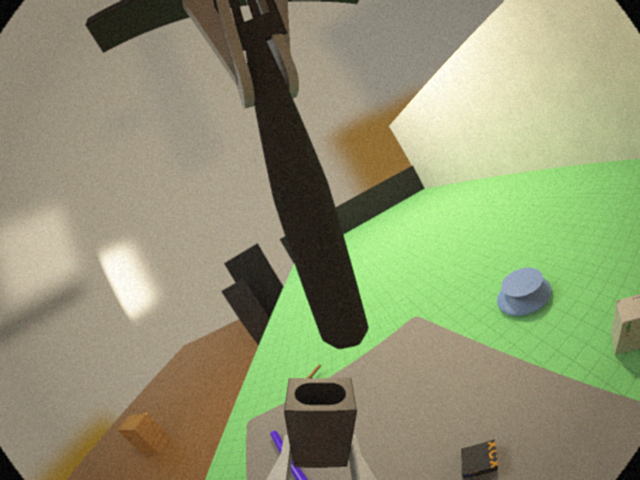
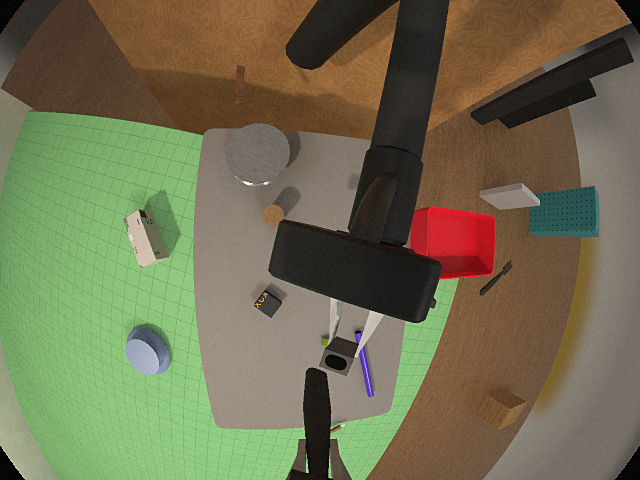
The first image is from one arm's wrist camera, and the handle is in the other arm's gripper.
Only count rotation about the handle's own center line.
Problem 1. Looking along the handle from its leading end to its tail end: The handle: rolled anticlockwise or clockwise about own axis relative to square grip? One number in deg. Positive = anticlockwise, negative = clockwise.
+24
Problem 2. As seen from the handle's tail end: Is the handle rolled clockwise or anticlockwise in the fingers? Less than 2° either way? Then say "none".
Clockwise
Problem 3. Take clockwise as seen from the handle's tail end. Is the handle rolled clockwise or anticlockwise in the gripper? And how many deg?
24° clockwise
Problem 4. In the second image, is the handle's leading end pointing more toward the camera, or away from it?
Away
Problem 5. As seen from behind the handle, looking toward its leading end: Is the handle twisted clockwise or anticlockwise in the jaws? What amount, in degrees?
24° clockwise
